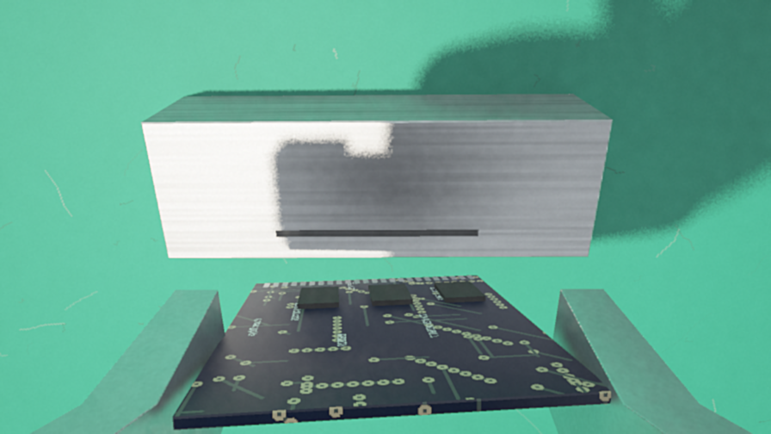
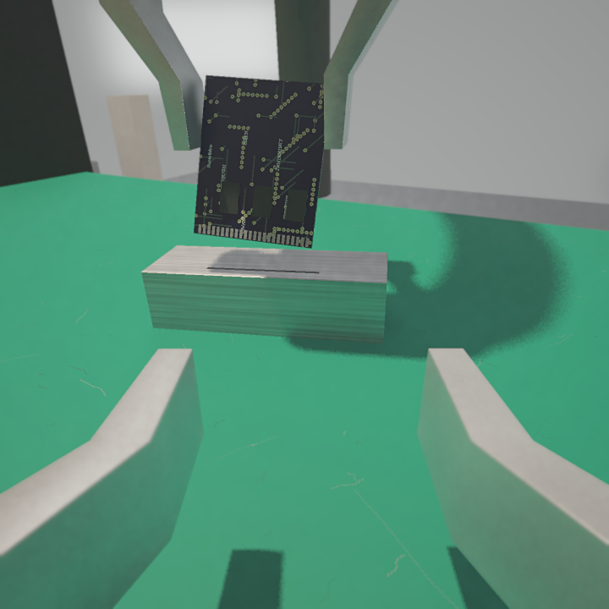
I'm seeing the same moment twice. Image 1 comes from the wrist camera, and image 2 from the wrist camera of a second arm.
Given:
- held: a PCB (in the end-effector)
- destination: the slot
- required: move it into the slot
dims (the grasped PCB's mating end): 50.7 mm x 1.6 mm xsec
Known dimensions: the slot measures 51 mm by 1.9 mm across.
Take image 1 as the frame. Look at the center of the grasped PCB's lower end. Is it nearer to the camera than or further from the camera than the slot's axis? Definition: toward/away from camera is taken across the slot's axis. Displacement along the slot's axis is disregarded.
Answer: Further

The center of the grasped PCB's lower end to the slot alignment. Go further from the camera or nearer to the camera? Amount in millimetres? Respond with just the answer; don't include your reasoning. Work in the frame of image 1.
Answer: 5 mm nearer
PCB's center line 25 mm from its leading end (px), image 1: (376, 314)
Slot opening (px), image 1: (376, 233)
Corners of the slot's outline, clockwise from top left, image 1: (276, 230), (477, 229), (477, 236), (277, 237)

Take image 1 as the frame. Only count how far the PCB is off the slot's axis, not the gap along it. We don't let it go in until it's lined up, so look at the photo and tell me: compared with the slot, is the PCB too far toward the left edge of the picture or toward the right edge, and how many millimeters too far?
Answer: Toward the left edge, 1 mm
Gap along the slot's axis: 15 mm
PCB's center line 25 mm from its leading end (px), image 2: (257, 179)

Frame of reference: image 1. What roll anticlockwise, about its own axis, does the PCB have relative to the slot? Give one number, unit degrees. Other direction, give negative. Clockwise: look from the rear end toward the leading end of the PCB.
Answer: 0
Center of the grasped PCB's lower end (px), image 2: (251, 240)
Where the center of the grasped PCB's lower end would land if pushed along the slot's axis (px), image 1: (370, 251)
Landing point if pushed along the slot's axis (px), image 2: (254, 274)

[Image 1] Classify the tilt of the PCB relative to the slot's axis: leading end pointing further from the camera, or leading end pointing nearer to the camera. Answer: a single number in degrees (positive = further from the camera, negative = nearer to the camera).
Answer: 18

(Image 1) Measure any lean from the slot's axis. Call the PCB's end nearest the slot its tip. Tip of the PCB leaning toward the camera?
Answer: No
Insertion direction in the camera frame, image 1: [0.01, -0.43, 0.91]
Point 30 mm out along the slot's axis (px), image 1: (374, 298)
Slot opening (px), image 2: (261, 270)
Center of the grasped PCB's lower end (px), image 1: (368, 282)

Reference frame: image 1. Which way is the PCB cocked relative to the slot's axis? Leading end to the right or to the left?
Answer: Left

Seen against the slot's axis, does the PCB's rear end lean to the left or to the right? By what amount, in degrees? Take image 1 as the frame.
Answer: 4 deg right
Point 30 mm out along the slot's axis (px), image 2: (256, 202)

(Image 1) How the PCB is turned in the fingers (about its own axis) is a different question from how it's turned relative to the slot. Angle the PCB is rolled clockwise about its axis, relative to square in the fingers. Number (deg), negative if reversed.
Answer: -1
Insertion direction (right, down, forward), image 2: [0.03, 0.90, 0.44]
